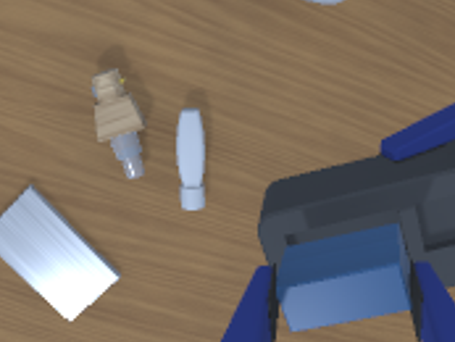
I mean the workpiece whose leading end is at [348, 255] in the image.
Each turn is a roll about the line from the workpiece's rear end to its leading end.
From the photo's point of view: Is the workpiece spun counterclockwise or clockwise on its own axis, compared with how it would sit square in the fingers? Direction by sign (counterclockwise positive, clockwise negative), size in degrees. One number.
15
